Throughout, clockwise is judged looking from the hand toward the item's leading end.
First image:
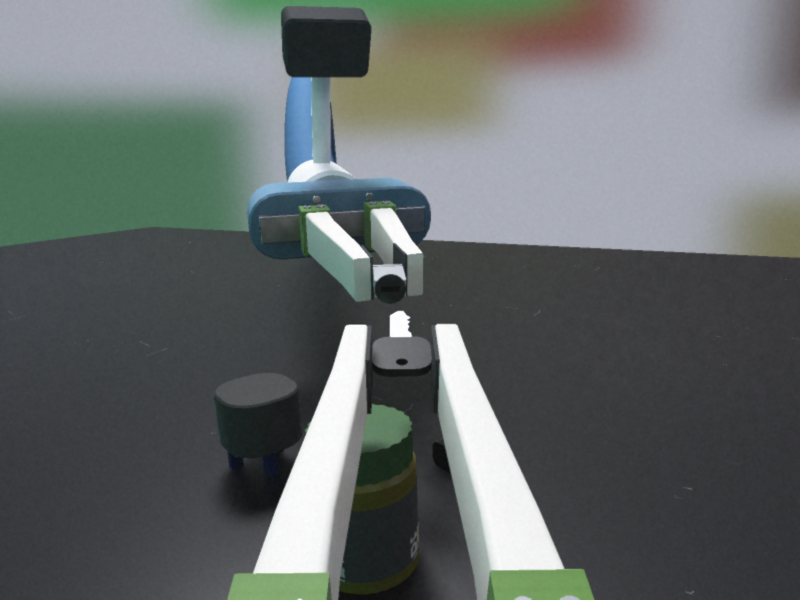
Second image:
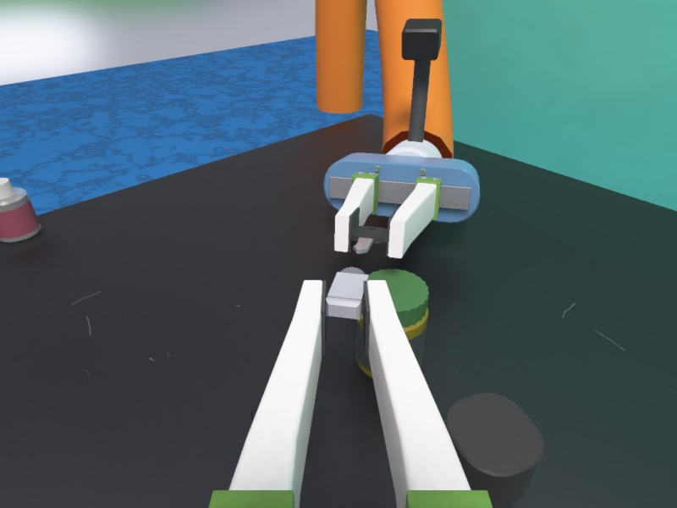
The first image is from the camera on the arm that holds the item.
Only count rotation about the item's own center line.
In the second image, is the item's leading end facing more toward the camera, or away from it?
toward
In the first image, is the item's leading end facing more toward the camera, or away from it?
away
